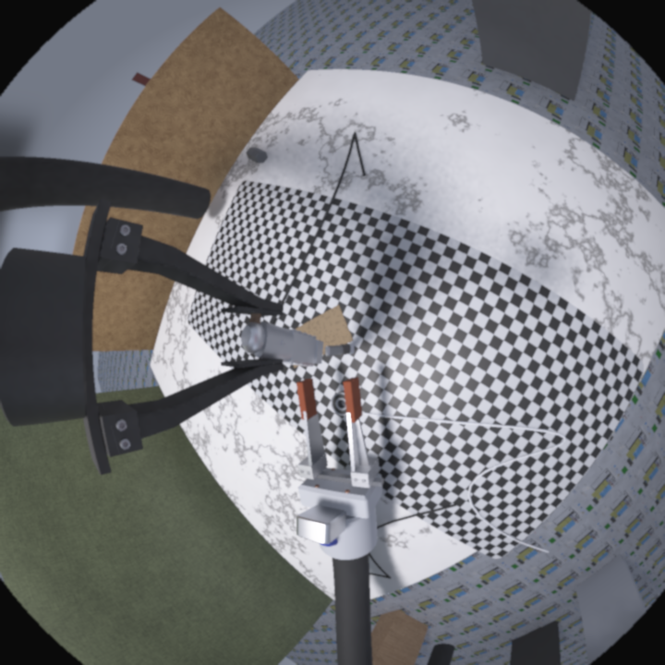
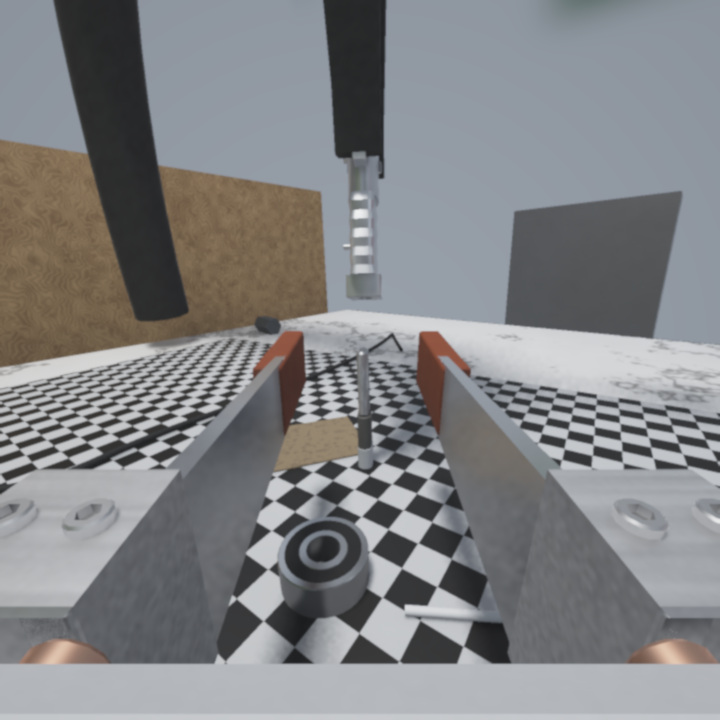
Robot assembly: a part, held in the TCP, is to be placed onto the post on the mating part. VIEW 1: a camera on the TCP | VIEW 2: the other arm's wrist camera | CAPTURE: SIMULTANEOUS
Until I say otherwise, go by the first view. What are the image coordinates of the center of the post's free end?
[326, 351]

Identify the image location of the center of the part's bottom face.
[315, 352]

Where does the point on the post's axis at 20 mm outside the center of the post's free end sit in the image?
[315, 352]

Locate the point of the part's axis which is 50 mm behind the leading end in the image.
[279, 343]

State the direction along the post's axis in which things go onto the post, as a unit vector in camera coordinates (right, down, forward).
[0.46, 0.00, 0.89]

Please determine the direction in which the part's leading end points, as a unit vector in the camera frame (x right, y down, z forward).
[0.45, 0.17, 0.87]

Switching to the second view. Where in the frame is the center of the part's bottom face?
[365, 298]

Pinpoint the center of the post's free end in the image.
[362, 349]

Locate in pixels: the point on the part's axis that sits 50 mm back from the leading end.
[363, 179]

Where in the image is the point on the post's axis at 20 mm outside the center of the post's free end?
[361, 305]

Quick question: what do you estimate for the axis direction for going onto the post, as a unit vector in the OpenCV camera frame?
[0.03, 0.96, 0.27]

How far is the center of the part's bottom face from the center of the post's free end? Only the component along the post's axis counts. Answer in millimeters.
23.2 mm

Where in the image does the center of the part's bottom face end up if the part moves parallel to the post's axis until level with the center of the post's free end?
[366, 349]

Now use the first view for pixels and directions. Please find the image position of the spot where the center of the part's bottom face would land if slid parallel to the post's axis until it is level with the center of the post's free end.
[328, 351]

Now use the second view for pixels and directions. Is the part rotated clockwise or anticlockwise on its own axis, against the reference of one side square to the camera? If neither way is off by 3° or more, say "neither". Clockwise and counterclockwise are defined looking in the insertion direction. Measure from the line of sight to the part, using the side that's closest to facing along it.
Clockwise

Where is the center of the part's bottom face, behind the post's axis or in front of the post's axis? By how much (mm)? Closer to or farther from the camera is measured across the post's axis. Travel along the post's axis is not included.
In front, 0.2 mm

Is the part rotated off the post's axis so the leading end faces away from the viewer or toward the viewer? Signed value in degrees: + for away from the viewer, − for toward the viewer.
-10
